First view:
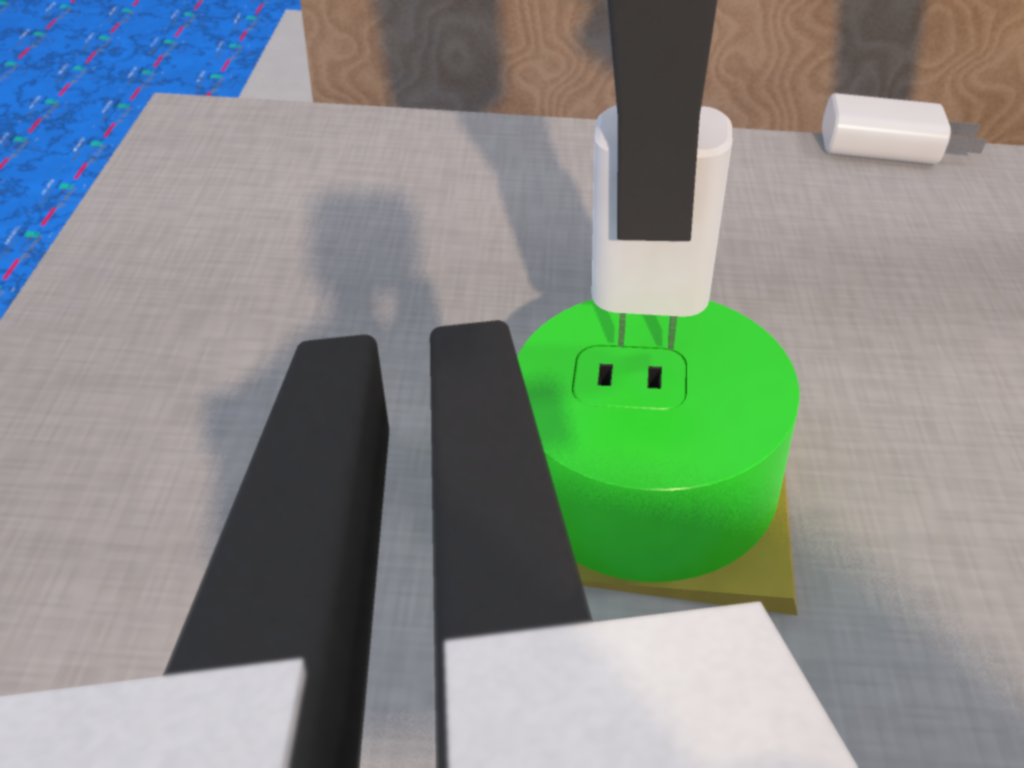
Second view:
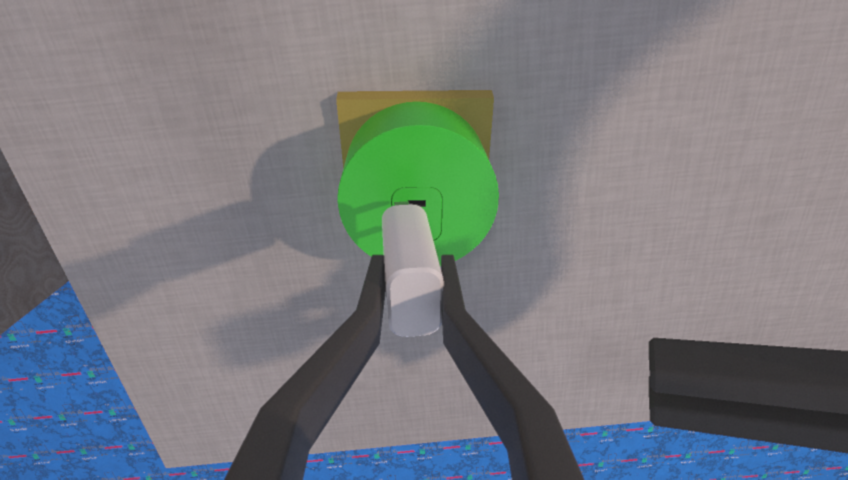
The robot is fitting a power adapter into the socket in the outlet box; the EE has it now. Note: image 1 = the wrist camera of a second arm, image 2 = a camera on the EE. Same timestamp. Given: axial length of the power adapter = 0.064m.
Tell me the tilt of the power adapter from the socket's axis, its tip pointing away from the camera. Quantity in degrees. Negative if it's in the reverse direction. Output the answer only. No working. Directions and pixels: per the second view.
1
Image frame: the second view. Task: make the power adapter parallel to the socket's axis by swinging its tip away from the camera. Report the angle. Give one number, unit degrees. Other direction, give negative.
-1
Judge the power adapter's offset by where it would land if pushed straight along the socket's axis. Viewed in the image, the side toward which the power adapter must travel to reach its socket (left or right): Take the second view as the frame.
Right
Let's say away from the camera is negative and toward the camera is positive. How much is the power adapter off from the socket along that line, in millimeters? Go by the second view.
+3.7 mm
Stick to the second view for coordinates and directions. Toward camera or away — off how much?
3.7 mm toward the camera.
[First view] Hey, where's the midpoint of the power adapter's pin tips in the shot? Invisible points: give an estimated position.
[646, 340]
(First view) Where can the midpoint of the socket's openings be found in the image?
[629, 376]
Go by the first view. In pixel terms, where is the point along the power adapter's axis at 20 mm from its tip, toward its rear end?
[650, 282]
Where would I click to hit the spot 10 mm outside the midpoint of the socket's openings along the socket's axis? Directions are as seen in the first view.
[630, 347]
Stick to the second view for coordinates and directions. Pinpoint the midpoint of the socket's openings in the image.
[417, 215]
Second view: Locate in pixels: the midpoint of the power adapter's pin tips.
[401, 215]
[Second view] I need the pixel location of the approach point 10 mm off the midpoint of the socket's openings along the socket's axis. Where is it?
[417, 226]
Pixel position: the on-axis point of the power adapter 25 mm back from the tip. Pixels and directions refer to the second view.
[406, 244]
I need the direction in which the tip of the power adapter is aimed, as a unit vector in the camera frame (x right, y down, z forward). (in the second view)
[-0.11, -0.51, 0.85]
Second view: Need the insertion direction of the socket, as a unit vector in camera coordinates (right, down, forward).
[-0.04, -0.53, 0.85]
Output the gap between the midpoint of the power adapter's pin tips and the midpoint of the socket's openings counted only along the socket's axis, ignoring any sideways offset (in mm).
6.3
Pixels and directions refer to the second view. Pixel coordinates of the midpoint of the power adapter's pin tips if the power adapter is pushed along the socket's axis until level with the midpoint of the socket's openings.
[401, 209]
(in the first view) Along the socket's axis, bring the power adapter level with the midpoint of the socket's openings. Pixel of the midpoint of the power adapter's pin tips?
[645, 358]
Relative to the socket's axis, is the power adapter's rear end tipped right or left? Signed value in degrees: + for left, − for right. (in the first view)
-1
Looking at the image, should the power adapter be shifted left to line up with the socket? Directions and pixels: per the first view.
Yes
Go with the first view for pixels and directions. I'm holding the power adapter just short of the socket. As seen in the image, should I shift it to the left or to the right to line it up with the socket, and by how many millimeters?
To the left, 3.7 mm
